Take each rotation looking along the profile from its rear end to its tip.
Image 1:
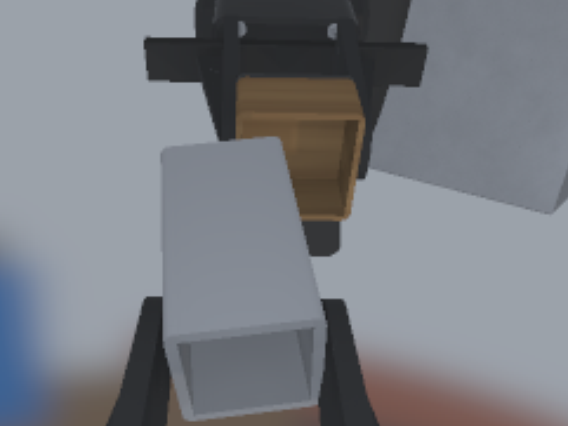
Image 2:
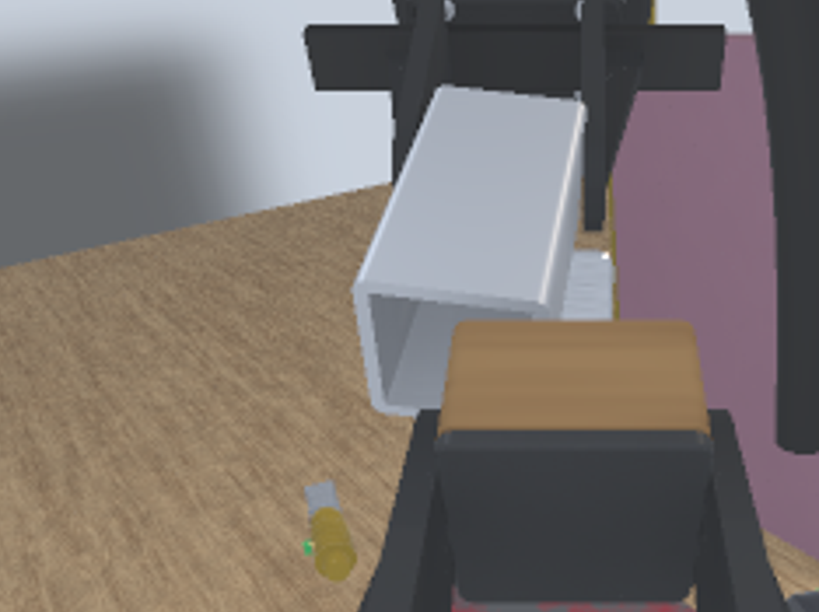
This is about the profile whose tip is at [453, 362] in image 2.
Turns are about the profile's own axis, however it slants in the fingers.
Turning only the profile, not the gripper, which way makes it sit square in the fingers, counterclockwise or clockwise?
clockwise
